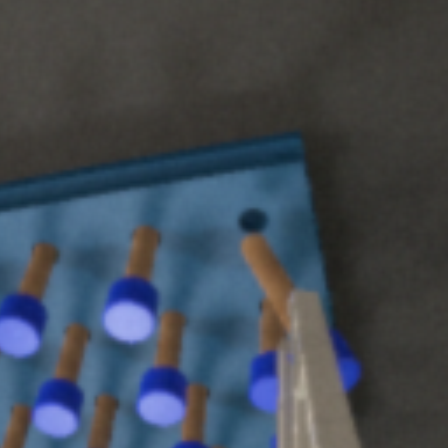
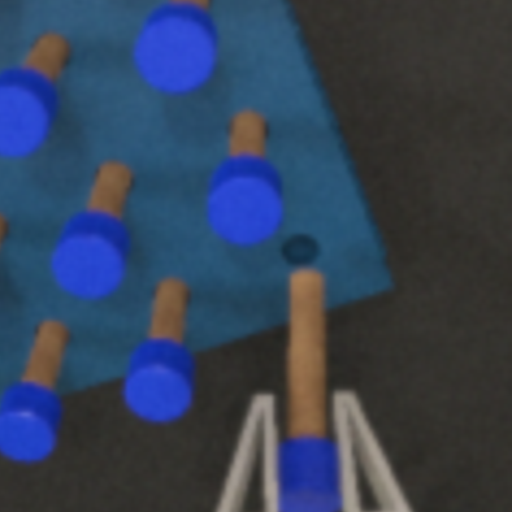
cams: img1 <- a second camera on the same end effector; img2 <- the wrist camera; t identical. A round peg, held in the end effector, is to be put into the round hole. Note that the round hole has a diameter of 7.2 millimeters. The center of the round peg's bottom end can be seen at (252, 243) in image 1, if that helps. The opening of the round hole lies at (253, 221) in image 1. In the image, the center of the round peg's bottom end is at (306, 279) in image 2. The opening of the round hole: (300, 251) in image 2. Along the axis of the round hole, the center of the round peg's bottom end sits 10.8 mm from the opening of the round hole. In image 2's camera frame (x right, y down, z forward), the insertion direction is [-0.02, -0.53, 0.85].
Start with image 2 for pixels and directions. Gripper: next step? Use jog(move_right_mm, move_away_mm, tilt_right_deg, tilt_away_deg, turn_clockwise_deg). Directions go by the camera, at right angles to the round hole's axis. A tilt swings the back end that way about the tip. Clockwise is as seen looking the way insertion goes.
jog(-0.9, 0.2, 3, -22, 0)

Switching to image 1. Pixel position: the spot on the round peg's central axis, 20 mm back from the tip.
(285, 299)

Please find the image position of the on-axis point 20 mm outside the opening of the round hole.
(252, 270)

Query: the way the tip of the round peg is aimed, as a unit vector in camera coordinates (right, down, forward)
[-0.38, -0.59, 0.71]

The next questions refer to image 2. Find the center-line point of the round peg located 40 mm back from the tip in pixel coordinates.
(307, 477)

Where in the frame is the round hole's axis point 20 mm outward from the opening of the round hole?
(303, 307)

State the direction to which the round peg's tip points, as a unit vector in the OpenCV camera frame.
[0.01, -0.81, 0.59]

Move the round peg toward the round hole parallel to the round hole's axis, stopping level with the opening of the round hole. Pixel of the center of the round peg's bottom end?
(305, 250)

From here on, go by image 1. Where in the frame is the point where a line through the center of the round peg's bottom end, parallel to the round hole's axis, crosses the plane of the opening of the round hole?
(253, 218)

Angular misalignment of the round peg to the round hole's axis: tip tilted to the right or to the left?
left

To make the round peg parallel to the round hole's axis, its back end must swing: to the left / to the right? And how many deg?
left, 21 degrees
